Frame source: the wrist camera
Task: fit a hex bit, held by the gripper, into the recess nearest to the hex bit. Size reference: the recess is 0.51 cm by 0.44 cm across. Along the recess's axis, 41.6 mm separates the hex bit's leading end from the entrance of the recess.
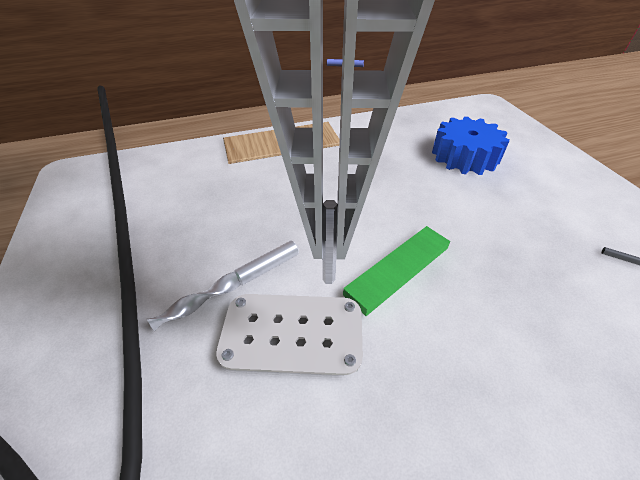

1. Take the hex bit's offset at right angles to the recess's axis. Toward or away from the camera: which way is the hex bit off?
Away from the camera
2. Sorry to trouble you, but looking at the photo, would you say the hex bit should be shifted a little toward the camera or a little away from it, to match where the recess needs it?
toward
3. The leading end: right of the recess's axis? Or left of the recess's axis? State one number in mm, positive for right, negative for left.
+0.3
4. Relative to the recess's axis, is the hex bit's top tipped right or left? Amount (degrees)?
0.0°
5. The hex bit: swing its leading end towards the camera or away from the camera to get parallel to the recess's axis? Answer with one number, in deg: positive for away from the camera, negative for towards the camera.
0.0
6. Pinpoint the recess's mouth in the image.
(327, 342)
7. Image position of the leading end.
(328, 279)
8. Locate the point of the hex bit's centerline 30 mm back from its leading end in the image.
(329, 218)
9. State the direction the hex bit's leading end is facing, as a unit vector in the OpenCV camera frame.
[0.00, 0.69, 0.73]
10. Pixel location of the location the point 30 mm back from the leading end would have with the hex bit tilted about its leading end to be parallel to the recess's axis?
(329, 218)
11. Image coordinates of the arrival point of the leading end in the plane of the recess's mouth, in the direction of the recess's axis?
(327, 336)
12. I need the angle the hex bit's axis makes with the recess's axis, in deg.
0.0°
